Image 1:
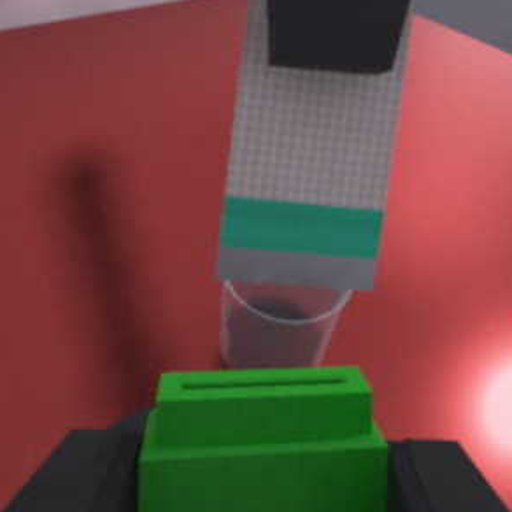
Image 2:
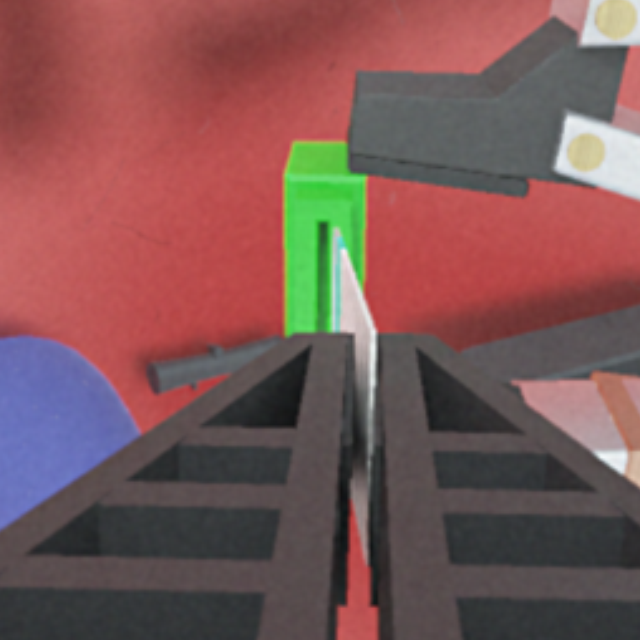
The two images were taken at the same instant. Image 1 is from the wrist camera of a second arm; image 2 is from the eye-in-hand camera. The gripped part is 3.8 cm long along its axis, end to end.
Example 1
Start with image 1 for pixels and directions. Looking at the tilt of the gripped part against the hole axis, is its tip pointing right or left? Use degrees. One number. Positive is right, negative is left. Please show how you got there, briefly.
Tip at x=295, y=284
20 mm back along its center line: x=317, y=119
If it were straight, that would be at x=299, y=117
The difference has a component of 16.9 px right
At about 8.47 px/mm, that's 16.9 / 8.47 = 2.0 mm
Its tail end leans asin(2.0 / 20) = 6° that way, so its tip points left
Final answer: -6

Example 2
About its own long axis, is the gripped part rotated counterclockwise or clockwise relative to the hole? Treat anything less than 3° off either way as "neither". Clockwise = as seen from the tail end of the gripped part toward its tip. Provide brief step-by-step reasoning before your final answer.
Across its tip, its midline runs from x=217, y=279 to x=370, y=290
Matched to the hole, that would run from x=217, y=279 to x=370, y=290
So it's rolled about 0°
Final answer: neither

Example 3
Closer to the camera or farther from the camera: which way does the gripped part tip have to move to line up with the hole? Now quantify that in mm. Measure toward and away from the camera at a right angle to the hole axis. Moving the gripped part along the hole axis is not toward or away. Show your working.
Image 1: tip at x=295, y=284, hole at x=264, y=382
Image 2: tip at x=334, y=317, hole at x=322, y=304
Let g be the gap along the axis, d the offset away from image 1's camera, and s the offset to the right in image 1
s ≈ 3.4 mm
In image 1 it looks 10.5 mm out along the axis: 0.89 g + 0.45 d - 0.01 s = 10.5
In image 2 it looks 1.4 mm across the axis (right is positive): -1.0 d + 0.05 s = 1.4
Solving: g = 12.5 mm, d = -1.2 mm
Final answer: 1.2 mm farther

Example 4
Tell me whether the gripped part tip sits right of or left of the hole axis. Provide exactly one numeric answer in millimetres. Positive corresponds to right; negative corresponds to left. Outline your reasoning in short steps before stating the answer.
Tip at x=295, y=284, hole at x=264, y=382
Gap along the axis ≈ 12.4 mm
Pushed straight in, it lands at x=292, y=388
Its miss has a component of 27.9 px right
Scale that way ≈ 8.29 px/mm
Offset = 27.9 / 8.29 = 3.4 mm
Final answer: 3.4

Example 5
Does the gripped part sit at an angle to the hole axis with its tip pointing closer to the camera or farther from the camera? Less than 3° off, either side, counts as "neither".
Farther

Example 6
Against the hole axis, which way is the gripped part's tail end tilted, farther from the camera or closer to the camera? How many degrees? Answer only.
5° closer
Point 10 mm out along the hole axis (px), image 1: x=266, y=300
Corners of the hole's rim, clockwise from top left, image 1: x=181, y=382, x=343, y=376, x=346, y=382, x=180, y=388
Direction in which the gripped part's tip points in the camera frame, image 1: [-0.13, 0.99, 0.08]
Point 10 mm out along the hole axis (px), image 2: x=319, y=336
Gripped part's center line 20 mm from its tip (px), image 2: x=350, y=376
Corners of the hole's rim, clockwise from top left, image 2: x=317, y=222, x=329, y=222, x=327, y=383, x=316, y=382
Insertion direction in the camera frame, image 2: [0.00, -0.39, 0.92]
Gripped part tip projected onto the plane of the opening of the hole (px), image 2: x=337, y=279
